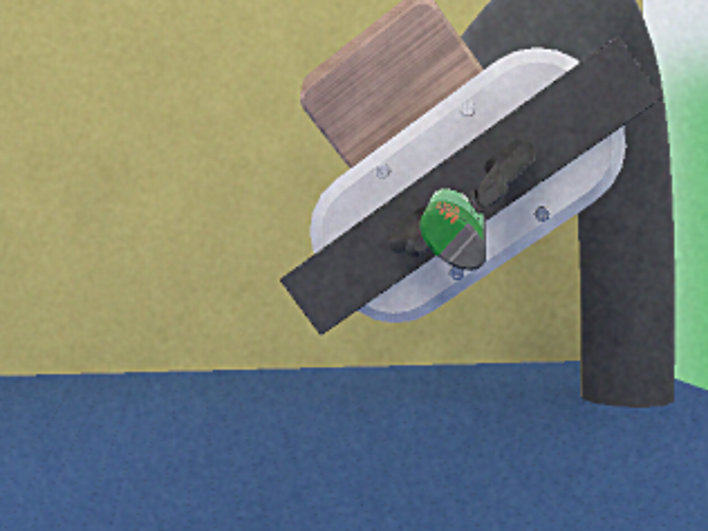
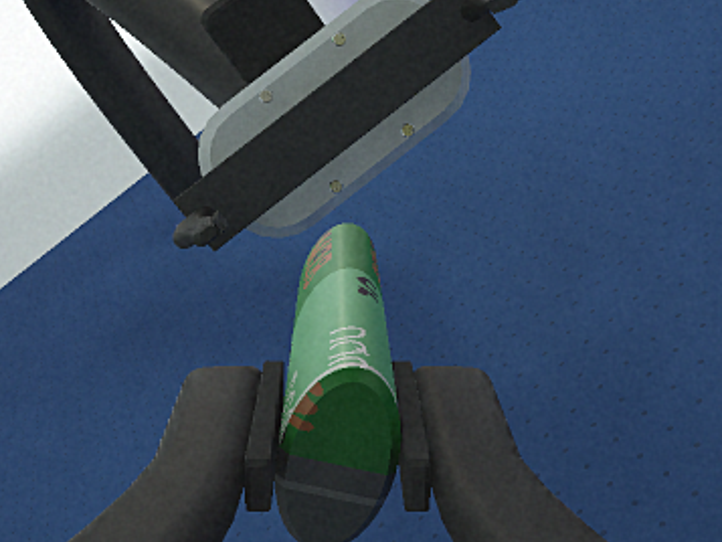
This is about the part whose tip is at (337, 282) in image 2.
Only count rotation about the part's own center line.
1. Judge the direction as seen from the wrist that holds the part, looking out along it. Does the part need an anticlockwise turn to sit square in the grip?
Yes
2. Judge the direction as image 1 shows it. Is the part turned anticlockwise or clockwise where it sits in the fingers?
Anticlockwise
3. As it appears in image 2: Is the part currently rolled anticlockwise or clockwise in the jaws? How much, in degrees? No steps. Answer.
Clockwise, 13°
